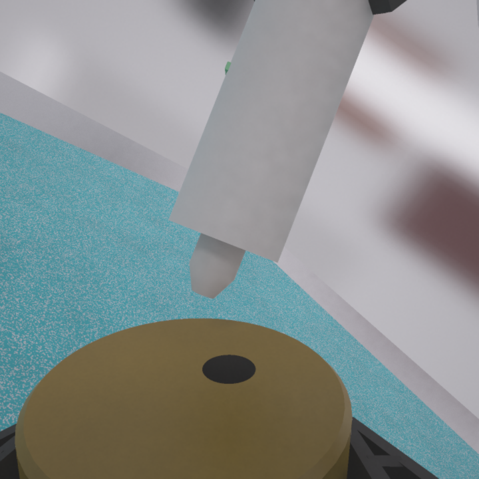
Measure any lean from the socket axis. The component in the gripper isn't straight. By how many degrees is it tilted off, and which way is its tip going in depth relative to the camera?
14°, tip toward the camera
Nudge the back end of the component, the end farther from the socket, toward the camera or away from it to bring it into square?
Toward the camera
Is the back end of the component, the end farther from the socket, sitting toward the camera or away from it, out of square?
Away from it
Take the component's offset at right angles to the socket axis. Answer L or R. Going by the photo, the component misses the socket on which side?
L
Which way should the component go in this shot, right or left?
It should go right.
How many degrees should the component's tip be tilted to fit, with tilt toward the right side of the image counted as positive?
21°
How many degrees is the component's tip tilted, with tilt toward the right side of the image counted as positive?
-21°
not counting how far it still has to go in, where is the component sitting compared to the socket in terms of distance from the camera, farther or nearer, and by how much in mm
farther, 4.9 mm
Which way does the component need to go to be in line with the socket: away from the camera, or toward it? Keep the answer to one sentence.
It needs to go toward the camera.
